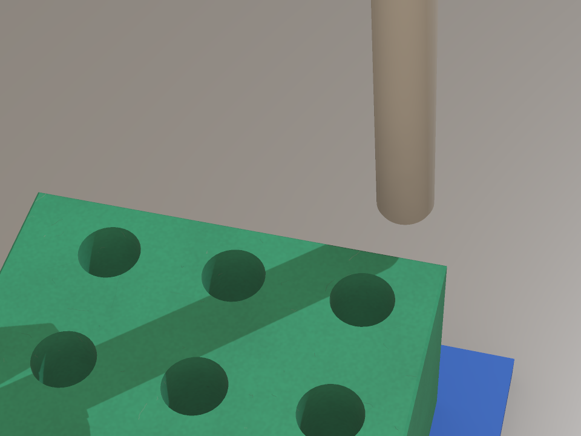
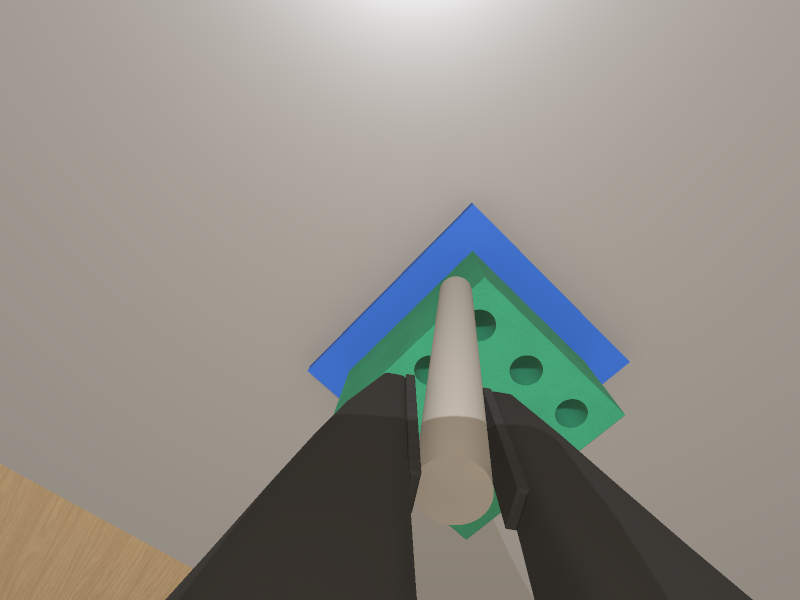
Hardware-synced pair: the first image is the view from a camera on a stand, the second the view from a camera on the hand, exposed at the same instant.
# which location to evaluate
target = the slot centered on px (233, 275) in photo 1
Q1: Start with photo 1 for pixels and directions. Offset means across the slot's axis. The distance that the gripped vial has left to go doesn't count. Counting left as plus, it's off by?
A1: -32.2 mm
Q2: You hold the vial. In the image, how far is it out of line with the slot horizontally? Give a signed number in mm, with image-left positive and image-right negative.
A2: -32.2 mm
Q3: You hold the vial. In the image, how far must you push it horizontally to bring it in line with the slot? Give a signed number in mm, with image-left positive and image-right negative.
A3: +32.2 mm
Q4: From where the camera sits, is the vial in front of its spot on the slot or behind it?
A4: behind
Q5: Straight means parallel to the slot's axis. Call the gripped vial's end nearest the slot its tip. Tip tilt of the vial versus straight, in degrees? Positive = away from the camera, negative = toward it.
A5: -3.3°
